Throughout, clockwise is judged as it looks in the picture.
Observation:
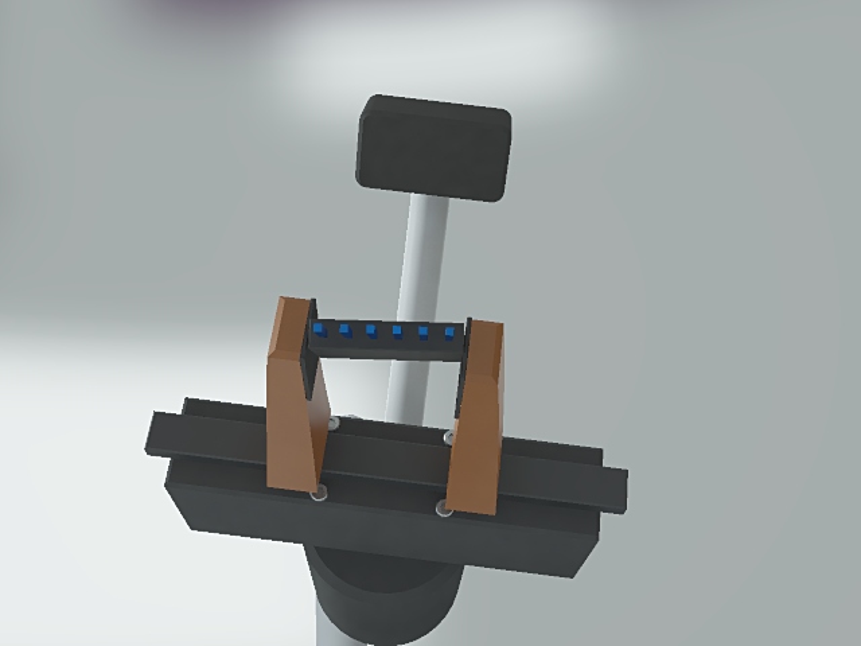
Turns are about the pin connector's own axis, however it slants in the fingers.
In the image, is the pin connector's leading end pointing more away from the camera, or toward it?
toward
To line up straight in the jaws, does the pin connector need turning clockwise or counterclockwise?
clockwise
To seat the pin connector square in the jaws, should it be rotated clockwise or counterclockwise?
clockwise
